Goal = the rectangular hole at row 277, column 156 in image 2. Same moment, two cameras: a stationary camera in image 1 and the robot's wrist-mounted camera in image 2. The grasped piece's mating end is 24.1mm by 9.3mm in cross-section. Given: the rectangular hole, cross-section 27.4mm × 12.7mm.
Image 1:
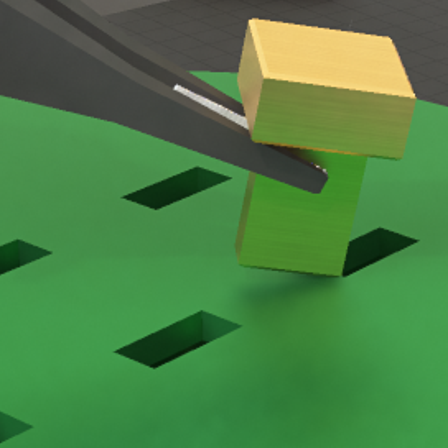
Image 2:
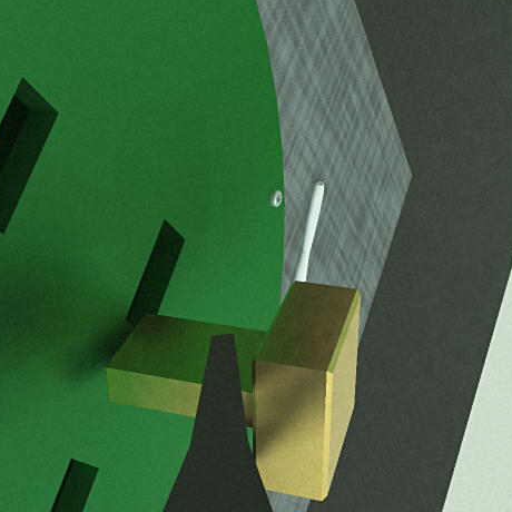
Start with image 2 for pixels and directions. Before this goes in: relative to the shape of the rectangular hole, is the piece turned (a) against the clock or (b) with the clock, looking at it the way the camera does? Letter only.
b

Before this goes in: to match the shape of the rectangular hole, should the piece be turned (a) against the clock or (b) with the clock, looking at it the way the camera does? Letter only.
a

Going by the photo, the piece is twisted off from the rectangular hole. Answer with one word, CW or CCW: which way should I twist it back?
CCW

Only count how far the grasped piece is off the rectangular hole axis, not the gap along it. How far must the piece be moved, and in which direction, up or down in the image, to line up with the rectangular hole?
19.9 mm up

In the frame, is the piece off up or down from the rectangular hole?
down

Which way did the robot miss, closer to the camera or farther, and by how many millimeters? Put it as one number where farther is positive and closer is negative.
-9.3 mm

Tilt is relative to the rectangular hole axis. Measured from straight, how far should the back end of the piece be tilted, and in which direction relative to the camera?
11°, toward the camera

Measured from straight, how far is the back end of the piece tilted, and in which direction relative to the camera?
11°, away from the camera

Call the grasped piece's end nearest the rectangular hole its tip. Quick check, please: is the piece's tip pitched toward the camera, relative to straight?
Yes

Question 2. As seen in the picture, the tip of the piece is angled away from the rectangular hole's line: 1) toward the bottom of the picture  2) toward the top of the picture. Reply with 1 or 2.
1
